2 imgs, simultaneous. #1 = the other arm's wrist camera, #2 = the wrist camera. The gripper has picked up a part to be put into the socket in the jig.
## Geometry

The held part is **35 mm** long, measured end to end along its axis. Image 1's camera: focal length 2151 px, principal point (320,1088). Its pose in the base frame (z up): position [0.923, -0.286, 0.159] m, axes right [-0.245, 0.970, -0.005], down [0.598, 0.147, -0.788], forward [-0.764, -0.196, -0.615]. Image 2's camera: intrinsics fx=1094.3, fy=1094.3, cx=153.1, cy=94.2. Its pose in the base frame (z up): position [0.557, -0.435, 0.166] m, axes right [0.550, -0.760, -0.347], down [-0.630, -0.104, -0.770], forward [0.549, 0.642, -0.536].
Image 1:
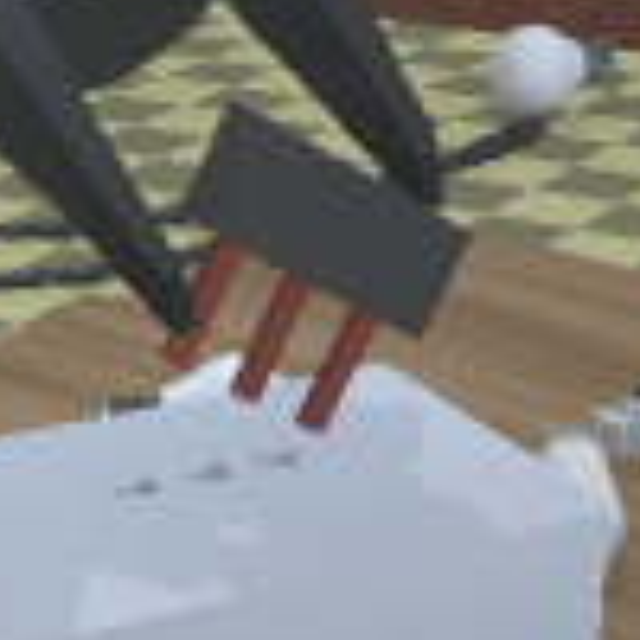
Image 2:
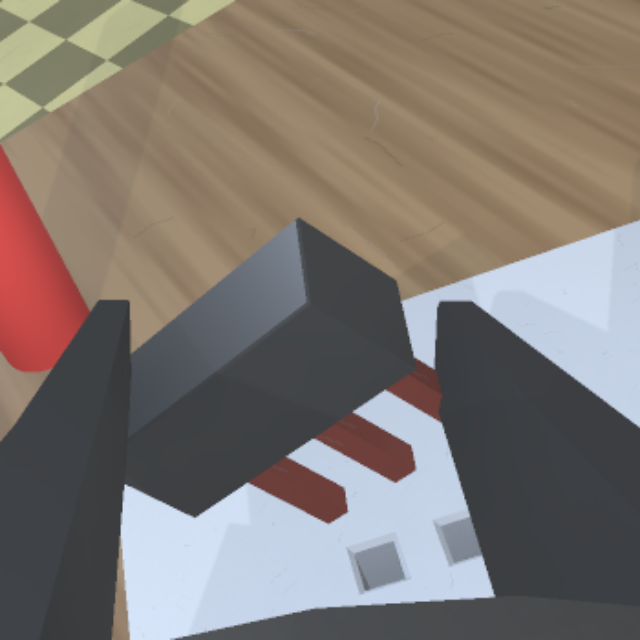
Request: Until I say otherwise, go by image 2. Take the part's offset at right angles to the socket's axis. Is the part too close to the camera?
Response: No.
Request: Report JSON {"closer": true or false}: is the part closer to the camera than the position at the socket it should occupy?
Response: {"closer": false}
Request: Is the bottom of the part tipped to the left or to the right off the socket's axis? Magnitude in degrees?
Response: right, 30°
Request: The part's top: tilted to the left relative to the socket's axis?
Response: yes
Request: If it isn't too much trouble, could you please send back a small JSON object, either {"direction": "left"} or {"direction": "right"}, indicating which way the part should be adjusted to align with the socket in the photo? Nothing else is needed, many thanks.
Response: {"direction": "right"}
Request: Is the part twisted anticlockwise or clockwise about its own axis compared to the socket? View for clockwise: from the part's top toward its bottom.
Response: clockwise
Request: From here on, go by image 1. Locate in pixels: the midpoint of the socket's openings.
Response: (205,471)
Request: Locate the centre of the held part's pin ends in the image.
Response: (242,396)
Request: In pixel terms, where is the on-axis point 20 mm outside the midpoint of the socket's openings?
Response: (200,339)
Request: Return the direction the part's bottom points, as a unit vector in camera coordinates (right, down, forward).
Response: [-0.46, 0.80, 0.37]
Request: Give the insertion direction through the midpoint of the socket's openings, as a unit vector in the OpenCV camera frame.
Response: [0.01, 0.79, 0.62]
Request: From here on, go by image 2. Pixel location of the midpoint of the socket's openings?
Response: (466,534)
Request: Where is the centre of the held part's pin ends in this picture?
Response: (403,464)
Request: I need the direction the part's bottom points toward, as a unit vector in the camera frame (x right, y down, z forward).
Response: [0.78, 0.51, 0.37]
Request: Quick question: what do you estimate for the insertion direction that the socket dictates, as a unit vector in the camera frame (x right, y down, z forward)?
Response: [0.35, 0.77, 0.54]
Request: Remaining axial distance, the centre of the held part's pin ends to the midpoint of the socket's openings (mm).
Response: 12.1 mm
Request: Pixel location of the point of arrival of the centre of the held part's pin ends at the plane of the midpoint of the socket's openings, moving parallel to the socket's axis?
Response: (423,517)
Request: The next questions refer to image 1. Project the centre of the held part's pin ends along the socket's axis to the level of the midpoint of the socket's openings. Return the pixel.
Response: (244,475)
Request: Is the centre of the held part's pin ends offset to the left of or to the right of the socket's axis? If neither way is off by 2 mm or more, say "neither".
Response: right
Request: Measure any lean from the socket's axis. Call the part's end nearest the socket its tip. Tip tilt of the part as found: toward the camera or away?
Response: As found, the tip is tilted 12° toward the camera.
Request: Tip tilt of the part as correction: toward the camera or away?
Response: As correction, the tip should be tilted 12° away from the camera.
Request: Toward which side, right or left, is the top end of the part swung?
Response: right
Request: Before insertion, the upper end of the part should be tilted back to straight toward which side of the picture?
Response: Left
